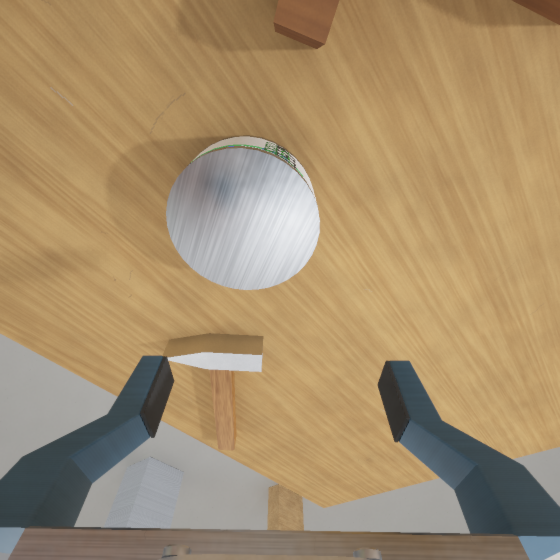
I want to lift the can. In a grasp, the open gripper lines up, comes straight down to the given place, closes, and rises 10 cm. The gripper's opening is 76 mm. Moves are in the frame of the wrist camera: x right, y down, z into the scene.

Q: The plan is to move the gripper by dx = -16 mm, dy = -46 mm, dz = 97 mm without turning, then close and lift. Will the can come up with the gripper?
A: No.
